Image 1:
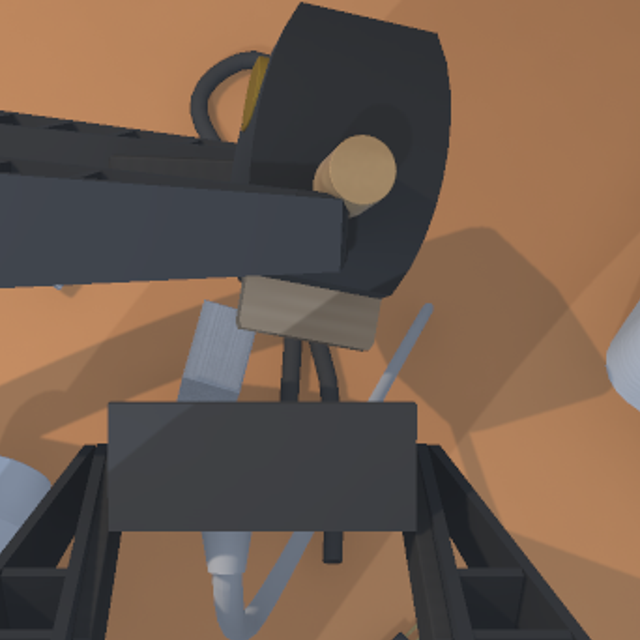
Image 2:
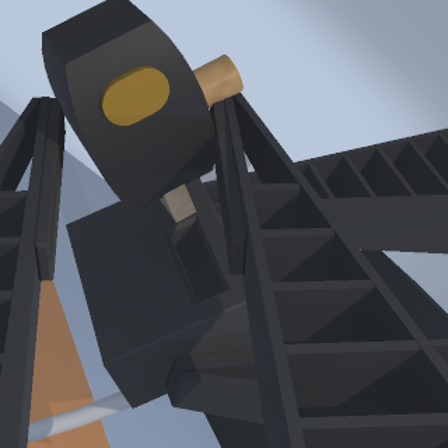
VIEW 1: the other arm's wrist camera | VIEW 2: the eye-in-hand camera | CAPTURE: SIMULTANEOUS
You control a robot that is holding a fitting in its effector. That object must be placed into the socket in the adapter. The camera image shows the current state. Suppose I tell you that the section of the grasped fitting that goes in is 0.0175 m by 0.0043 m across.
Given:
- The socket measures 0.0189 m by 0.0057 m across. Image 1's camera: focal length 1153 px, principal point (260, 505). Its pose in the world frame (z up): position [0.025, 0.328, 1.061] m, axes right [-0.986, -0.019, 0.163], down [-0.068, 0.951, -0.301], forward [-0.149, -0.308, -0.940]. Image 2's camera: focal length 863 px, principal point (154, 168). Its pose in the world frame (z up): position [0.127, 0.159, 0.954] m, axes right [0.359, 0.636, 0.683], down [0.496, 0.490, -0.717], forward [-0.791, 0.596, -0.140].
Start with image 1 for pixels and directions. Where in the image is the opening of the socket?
(226, 402)
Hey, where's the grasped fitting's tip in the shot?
(302, 339)
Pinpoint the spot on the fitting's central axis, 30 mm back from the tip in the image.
(343, 103)
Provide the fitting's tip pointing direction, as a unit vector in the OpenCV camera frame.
[-0.17, 0.98, 0.07]
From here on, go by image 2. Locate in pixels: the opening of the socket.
(194, 258)
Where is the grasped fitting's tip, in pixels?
(170, 196)
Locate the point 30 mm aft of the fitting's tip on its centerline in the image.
(112, 66)
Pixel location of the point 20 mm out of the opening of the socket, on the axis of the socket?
(162, 189)
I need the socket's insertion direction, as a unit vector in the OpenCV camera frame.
[0.31, 0.68, 0.67]
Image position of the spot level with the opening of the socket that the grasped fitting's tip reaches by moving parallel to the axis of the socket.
(182, 223)
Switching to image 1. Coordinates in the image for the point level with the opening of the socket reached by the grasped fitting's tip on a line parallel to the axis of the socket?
(302, 402)
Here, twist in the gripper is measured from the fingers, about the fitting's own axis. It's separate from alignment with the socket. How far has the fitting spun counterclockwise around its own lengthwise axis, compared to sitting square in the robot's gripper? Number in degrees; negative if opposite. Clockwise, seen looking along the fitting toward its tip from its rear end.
18.7
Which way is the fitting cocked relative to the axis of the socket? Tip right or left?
left
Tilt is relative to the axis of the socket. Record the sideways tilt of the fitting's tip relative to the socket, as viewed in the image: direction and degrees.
Left, 9.7°
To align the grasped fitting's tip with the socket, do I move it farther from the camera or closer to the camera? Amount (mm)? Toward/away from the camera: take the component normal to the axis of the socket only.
farther, 0.5 mm
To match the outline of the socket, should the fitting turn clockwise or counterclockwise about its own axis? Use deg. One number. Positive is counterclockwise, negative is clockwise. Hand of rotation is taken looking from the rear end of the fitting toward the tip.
-8.3
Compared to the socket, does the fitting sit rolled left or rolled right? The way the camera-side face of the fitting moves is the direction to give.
right
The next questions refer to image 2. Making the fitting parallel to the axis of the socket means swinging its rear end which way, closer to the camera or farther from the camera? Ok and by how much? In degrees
closer, 9.7°
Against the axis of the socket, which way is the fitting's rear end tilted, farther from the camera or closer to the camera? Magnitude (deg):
farther, 9.7°
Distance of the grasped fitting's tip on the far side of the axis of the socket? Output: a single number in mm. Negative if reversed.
9.8
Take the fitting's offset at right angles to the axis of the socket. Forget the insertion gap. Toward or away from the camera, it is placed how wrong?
Too far away from the camera
